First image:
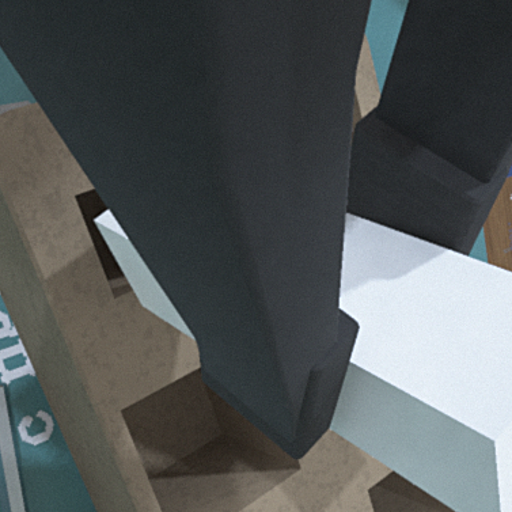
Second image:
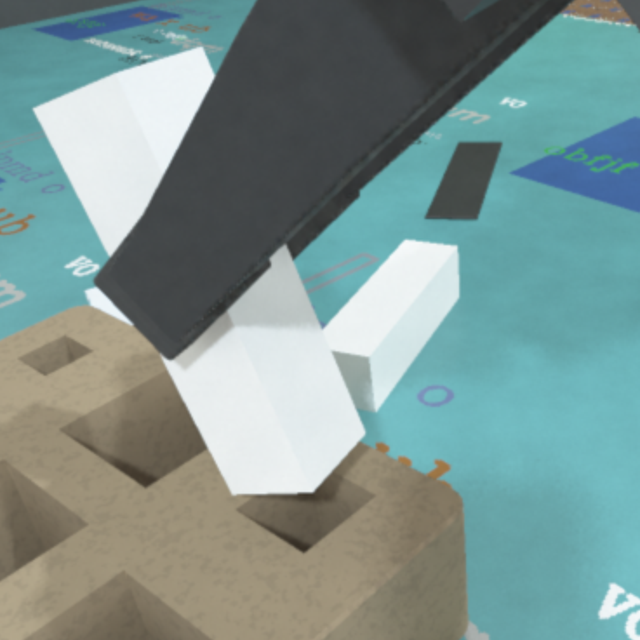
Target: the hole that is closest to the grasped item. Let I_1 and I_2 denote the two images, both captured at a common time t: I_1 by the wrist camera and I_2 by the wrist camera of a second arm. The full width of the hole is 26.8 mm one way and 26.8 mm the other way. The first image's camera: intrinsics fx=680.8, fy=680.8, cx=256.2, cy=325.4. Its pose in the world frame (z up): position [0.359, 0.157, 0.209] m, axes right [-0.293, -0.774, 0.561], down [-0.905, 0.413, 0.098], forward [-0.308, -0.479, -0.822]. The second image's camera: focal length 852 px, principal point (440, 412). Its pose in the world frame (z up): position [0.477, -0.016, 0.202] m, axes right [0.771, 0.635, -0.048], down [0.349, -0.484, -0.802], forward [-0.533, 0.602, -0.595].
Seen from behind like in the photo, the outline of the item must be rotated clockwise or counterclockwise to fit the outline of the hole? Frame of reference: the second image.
clockwise
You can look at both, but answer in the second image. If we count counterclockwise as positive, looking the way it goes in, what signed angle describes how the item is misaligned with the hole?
15.4°
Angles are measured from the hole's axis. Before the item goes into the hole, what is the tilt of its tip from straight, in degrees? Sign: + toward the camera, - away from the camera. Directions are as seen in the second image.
+14.5°
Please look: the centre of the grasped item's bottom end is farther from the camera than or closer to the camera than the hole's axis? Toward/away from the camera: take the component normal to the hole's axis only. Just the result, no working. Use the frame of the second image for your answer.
Farther
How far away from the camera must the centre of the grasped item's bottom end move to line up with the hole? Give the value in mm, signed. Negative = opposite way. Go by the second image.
-1.0
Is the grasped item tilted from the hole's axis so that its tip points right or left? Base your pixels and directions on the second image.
Right
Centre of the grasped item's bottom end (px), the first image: (162, 232)
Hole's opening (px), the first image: (141, 229)
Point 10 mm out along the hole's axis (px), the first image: (159, 228)
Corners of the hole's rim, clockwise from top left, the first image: (74, 195), (168, 162), (201, 259), (114, 298)
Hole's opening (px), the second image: (306, 502)
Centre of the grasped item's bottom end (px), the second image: (300, 463)
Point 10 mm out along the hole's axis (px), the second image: (300, 474)
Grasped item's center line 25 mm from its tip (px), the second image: (260, 379)
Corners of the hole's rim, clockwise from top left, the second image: (235, 509), (308, 457), (376, 495), (304, 553)
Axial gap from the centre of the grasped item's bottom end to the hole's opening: 12.8 mm
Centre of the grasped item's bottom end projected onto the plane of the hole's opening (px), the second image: (307, 500)
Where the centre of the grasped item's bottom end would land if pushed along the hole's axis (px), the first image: (139, 232)
